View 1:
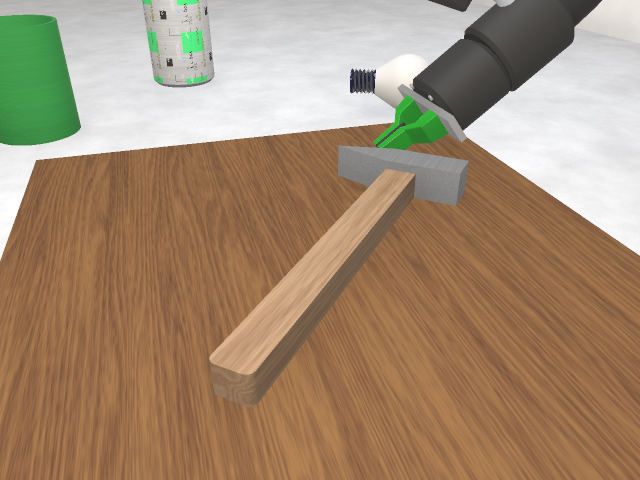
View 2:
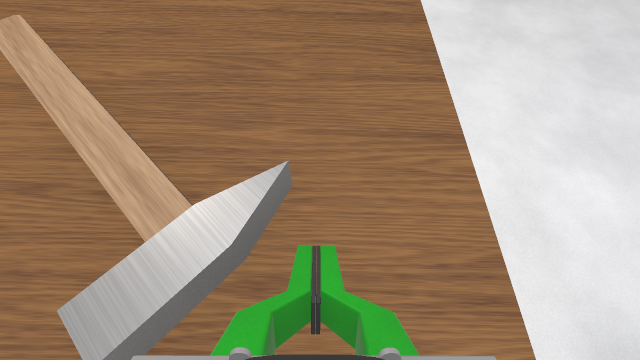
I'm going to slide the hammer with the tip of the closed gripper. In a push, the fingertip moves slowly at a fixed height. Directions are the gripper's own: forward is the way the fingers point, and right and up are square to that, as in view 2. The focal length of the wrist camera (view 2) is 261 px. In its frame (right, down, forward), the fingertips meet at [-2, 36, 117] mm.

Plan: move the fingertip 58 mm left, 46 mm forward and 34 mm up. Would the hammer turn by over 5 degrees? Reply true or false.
true

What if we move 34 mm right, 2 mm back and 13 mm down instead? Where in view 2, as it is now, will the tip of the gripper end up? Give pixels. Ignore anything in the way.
[389, 286]

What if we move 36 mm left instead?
[235, 259]

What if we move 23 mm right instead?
[368, 260]

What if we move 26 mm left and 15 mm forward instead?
[264, 239]
